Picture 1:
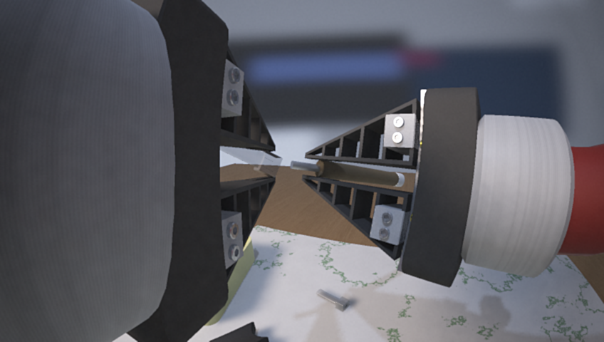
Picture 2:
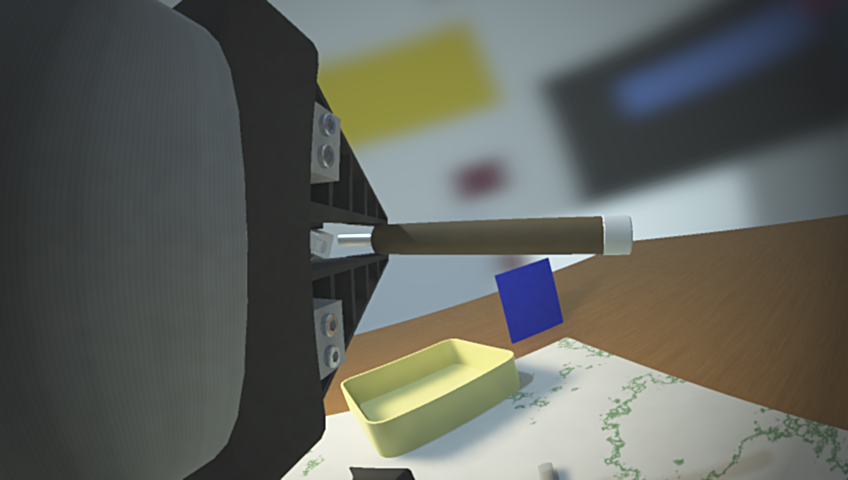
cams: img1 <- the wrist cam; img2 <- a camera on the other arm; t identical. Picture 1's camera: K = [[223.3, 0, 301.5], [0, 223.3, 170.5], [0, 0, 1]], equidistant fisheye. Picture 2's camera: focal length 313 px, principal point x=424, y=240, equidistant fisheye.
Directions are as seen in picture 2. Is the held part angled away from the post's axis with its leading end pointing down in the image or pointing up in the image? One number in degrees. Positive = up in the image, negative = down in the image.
-17.1
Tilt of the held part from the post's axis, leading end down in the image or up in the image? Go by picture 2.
Down
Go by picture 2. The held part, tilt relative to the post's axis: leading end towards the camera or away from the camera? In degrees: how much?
0.3° away
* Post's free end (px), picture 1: x=291, y=164
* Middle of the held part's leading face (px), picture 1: x=275, y=167
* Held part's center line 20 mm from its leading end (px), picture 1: x=249, y=155
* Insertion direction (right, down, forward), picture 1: [0.87, 0.11, 0.49]
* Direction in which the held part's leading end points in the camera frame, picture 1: [0.79, 0.40, 0.47]
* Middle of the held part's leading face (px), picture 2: x=323, y=247
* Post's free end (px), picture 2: x=340, y=240
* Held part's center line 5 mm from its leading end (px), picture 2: x=317, y=244
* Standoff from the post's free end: 11.8 mm
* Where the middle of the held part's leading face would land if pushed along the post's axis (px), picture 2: x=340, y=247
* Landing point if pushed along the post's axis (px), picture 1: x=291, y=169
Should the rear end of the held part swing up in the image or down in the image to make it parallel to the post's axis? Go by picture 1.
Down
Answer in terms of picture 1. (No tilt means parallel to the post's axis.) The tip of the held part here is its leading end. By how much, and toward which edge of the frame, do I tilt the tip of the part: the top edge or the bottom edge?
17.1° toward the top edge
